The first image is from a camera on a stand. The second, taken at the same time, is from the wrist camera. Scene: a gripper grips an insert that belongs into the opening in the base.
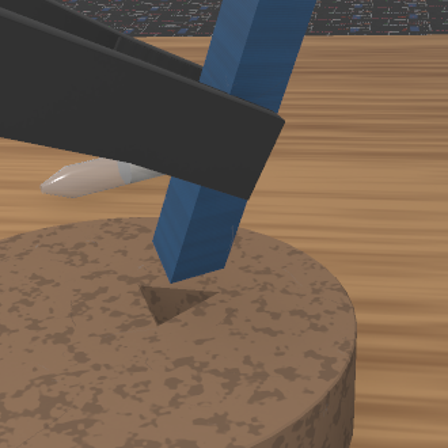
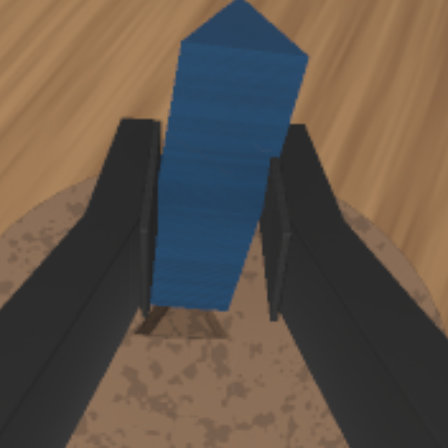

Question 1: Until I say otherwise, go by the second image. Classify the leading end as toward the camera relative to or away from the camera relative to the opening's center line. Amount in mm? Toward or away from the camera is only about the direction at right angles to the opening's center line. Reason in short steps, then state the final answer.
The second image: leading end at [183, 287], opening at [182, 311]
The first image: leading end at [182, 263], opening at [173, 298]
Let g be the gap along the axis, d the offset away from the second image's camera, and s the offset to the right in the second image
s ≈ 0.2 mm
In the second image it looks 5.1 mm out along the axis: 0.27 g + 0.96 d = 5.1
In the first image it looks 7.9 mm out along the axis: 0.87 g + 0.13 d - 0.47 s = 7.9
Solving: g = 8.8 mm, d = 2.8 mm
=> Away, 2.8 mm

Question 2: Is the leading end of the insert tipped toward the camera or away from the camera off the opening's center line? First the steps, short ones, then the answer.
Leading end at [183, 287]
50 mm back along its center line: [226, 108]
If it were straight, that would be at [182, 182]
The difference has a component of 82.7 px away from the camera
At about 5.61 px/mm, that's 82.7 / 5.61 = 14.7 mm
Its top leans asin(14.7 / 50) = 17° that way, so its leading end points toward the camera
=> Toward

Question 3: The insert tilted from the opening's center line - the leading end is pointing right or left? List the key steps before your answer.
Leading end at [183, 287]
50 mm back along its center line: [226, 108]
If it were straight, that would be at [182, 182]
The difference has a component of 47.3 px right
At about 6.63 px/mm, that's 47.3 / 6.63 = 7.1 mm
Its top leans asin(7.1 / 50) = 8° that way, so its leading end points left
=> Left

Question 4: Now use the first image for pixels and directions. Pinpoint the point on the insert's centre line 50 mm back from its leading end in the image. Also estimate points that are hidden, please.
[246, 60]

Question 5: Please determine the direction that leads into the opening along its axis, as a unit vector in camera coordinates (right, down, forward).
[0.05, 0.89, 0.46]

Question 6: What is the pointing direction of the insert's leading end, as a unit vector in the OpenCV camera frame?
[-0.28, 0.84, 0.47]

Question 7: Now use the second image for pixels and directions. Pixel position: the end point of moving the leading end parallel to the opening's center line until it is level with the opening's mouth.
[183, 299]

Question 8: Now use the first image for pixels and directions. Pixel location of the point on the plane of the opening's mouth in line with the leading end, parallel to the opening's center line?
[184, 296]

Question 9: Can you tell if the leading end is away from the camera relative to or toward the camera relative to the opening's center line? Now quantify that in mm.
Away, 0.6 mm

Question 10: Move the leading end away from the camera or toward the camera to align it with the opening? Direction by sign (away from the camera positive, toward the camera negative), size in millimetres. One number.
-0.6
